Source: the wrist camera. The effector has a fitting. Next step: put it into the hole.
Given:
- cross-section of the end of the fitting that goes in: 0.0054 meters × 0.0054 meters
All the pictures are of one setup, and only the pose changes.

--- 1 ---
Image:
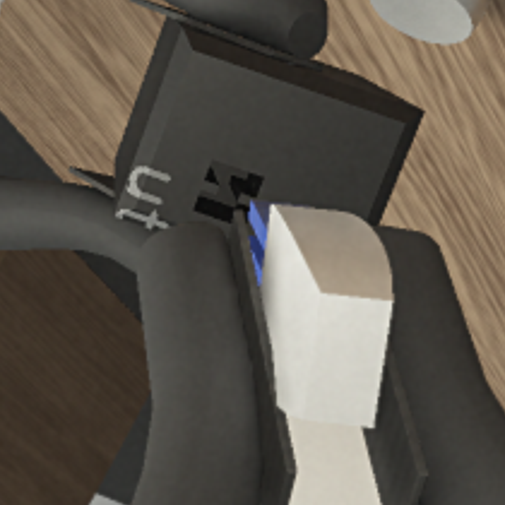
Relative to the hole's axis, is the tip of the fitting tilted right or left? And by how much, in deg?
0 degrees
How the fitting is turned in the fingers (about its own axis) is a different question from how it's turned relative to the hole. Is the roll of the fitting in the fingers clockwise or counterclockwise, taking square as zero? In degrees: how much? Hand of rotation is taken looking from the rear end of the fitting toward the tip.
4 degrees clockwise
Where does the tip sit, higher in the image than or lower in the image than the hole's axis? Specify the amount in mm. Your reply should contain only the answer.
0 mm
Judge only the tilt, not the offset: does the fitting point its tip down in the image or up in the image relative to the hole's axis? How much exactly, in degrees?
0 degrees
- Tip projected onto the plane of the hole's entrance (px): (254, 191)

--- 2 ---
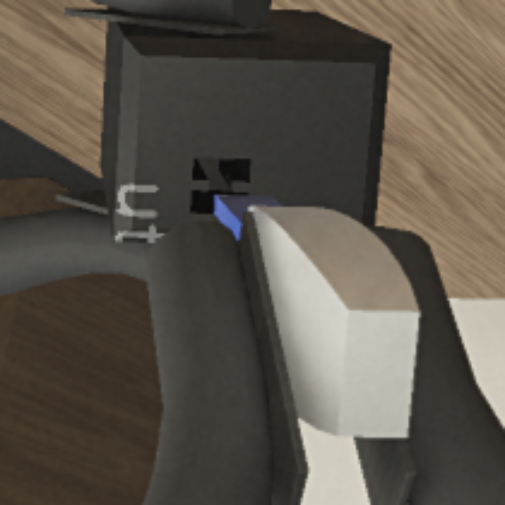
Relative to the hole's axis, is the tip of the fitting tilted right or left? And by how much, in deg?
4 degrees left
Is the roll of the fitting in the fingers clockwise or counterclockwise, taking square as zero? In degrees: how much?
0 degrees
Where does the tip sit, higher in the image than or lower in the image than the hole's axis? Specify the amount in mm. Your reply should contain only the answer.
0 mm
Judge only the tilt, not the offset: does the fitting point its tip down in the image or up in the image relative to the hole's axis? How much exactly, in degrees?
0 degrees
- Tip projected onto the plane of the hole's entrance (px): (221, 188)

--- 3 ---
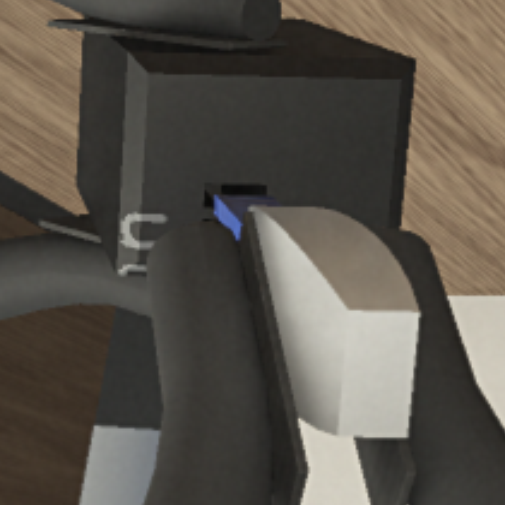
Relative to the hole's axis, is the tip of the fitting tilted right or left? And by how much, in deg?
0 degrees
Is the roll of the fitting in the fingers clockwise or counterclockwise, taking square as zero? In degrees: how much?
0 degrees
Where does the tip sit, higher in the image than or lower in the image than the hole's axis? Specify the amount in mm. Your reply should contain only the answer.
0 mm
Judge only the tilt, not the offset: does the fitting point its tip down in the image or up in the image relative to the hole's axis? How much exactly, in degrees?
0 degrees
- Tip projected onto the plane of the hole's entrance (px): (234, 214)
